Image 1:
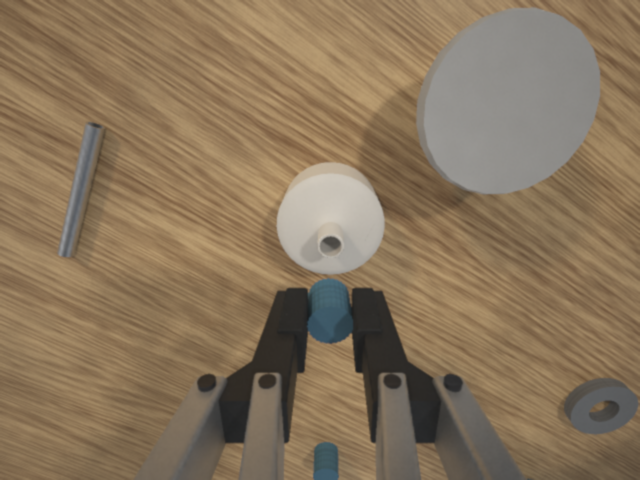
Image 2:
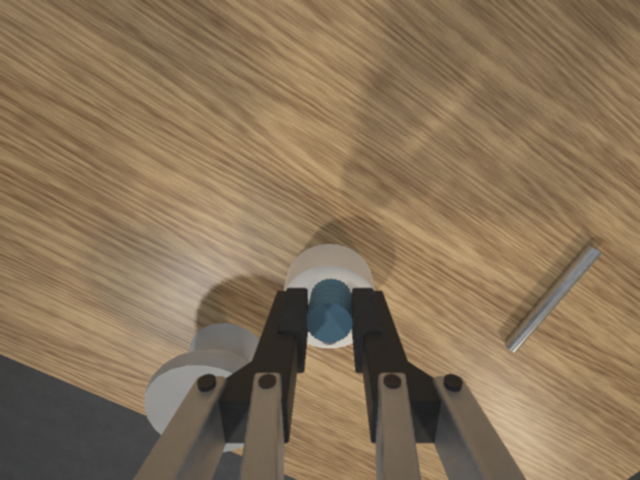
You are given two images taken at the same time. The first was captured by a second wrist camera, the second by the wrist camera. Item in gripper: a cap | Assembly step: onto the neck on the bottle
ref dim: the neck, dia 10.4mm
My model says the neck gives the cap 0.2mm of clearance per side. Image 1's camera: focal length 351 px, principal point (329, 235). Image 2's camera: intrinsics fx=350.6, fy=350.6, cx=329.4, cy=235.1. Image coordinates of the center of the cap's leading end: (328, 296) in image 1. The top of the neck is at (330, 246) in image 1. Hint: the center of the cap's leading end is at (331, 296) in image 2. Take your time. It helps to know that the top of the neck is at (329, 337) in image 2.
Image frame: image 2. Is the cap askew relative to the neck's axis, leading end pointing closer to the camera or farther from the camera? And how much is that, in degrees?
farther, 2°
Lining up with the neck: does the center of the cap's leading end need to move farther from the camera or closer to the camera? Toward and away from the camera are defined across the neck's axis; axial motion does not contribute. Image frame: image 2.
farther
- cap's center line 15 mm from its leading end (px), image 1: (330, 319)
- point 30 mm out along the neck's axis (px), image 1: (330, 286)
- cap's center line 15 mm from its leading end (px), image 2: (329, 317)
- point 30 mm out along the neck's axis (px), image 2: (329, 392)
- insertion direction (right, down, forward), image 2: [0.00, -0.38, 0.92]
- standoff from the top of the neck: 1.6 mm
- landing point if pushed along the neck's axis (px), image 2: (331, 294)
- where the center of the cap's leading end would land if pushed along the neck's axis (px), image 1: (328, 293)
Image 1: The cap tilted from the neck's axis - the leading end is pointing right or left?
left
